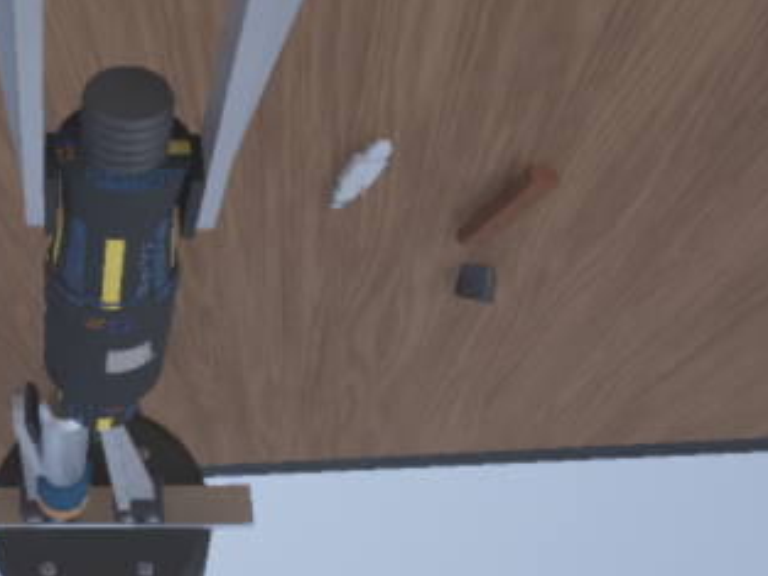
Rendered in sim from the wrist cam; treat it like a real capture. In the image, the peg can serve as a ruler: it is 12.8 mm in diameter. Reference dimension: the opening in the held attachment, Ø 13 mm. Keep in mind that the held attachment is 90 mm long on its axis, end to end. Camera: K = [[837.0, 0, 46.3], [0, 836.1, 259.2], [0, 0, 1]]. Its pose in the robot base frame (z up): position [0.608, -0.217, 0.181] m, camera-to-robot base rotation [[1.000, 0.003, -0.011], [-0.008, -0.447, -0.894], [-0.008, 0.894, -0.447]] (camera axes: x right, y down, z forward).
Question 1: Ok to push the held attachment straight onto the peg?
Not yet. Tilt the held attachment's tail end 10° toward the viewer, pivoting on its leading end. Shift the held attachment 8.0 mm to the left and 1.0 mm toward the viewer. Then guide it straight on.
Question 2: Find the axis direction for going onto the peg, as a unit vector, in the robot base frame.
[0.00, -1.00, 0.07]
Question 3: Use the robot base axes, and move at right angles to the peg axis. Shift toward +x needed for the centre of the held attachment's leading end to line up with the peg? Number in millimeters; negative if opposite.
-8.1
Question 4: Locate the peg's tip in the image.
(65,403)
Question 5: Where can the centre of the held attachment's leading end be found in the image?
(99,394)
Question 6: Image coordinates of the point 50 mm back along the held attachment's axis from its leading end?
(112,259)
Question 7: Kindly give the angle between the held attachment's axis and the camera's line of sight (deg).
31°
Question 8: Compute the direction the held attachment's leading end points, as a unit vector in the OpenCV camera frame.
[0.00, 0.65, 0.76]
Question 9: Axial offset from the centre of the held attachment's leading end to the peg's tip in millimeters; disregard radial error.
4.9 mm
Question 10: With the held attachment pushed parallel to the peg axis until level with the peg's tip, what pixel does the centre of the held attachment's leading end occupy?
(98,402)
